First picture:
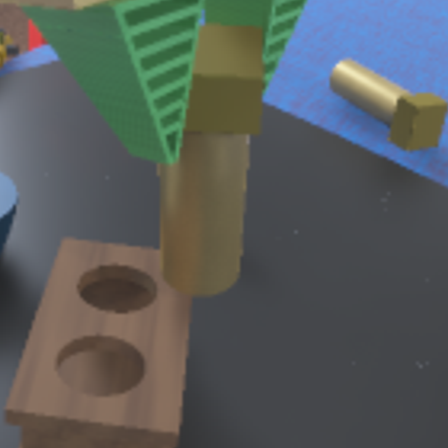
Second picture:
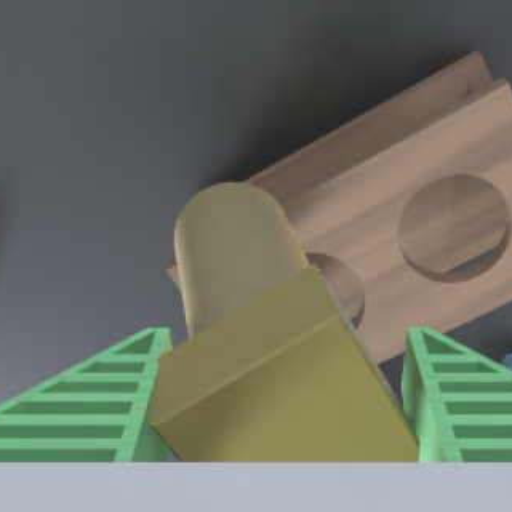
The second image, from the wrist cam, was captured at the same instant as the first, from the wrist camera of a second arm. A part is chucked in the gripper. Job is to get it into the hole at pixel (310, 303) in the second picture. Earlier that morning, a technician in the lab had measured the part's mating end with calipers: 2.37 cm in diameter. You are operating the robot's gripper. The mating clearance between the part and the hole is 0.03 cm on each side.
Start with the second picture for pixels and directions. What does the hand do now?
Swing the part's tail end 10 degrees left, pivoting on its tip. Shift the part 17.6 mm right and 17.2 mm farther from the camera. Then slide it straight in.
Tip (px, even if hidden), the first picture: [199, 271]
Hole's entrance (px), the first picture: [117, 287]
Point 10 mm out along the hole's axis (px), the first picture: [119, 260]
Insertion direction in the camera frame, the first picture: [-0.07, 0.80, 0.60]
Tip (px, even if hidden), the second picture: [231, 236]
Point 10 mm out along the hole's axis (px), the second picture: [311, 324]
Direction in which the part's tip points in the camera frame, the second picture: [-0.17, -0.52, 0.84]
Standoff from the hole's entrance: 5.9 mm
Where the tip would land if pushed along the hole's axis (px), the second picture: [233, 225]
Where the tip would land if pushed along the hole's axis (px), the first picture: [197, 287]
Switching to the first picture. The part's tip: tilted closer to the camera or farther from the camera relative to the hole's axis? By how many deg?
9 degrees farther
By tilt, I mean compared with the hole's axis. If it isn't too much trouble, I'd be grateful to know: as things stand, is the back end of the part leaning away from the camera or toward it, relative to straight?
Toward
